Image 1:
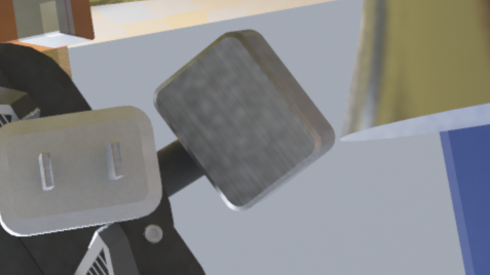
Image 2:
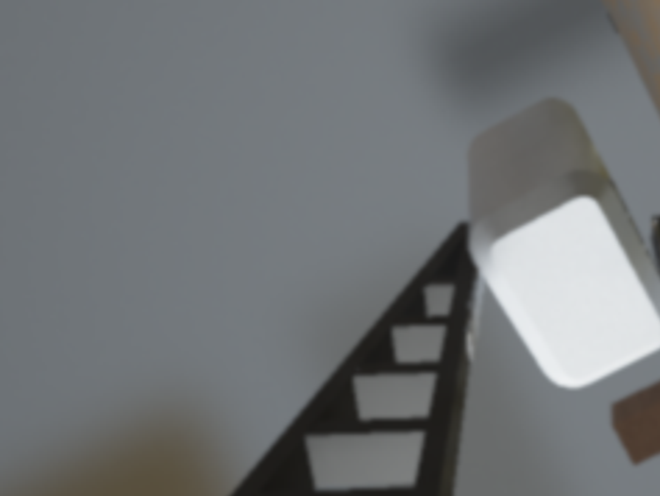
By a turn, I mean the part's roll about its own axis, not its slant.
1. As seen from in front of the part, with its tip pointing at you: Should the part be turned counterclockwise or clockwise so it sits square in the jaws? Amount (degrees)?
26° counterclockwise

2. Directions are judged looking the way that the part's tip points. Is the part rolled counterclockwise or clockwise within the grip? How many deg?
26° counterclockwise

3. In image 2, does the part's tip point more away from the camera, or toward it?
away
